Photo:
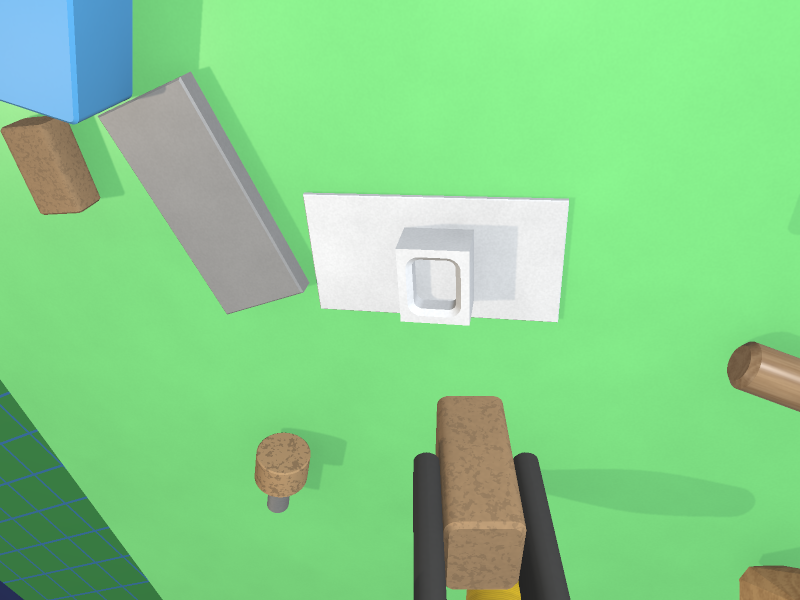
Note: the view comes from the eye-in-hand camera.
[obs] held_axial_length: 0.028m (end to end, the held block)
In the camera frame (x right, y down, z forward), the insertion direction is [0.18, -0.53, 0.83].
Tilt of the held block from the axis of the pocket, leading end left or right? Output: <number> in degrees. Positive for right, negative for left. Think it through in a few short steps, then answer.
Leading end at (467, 425)
20 mm back along its center line: (477, 514)
If it were straight, that would be at (455, 514)
The difference has a component of 22.1 px right
At about 6.29 px/mm, that's 22.1 / 6.29 = 3.5 mm
Its tail end leans asin(3.5 / 20) = 10° that way, so its leading end points left
Final answer: -10
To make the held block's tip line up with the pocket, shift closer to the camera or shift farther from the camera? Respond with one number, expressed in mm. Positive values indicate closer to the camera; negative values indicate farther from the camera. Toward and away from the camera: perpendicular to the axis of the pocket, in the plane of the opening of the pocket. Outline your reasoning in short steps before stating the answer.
Leading end at (467, 425), pocket at (433, 288)
Gap along the axis ≈ 66.0 mm
Pushed straight in, it lands at (492, 256)
Its miss has a component of 43.3 px closer to the camera
Scale that way ≈ 3.02 px/mm
Offset = 43.3 / 3.02 = 14.3 mm
Final answer: -14.3
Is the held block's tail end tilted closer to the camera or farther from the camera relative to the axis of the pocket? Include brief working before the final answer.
Leading end at (467, 425)
20 mm back along its center line: (477, 514)
If it were straight, that would be at (455, 514)
The difference has a component of 2.9 px closer to the camera
At about 4.02 px/mm, that's 2.9 / 4.02 = 0.7 mm
Its tail end leans asin(0.7 / 20) = 2° that way, so its leading end points farther from the camera
Final answer: closer
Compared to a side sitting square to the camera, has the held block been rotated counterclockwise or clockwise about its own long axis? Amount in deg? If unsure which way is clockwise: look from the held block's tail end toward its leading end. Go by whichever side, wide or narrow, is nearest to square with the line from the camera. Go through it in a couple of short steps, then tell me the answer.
Across its leading end, its midline runs from (439, 425) to (495, 425)
Square to the camera, that would run from (440, 428) to (495, 423)
So it's rolled about 7° clockwise
Final answer: clockwise, 7 degrees
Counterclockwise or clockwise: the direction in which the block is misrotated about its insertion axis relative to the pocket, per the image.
clockwise
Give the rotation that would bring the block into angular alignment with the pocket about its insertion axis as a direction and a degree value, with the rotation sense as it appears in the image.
anticlockwise 3 deg
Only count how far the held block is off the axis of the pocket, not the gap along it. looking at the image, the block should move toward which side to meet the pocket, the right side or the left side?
the left side
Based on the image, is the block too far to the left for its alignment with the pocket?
No
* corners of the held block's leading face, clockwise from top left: (440, 396), (498, 396), (493, 453), (438, 453)
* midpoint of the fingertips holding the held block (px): (473, 479)
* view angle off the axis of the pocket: 33 degrees
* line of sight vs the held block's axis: 45 degrees
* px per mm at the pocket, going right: 3.4
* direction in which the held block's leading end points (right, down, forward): [0.00, -0.53, 0.85]
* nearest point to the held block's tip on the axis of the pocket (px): (385, 459)
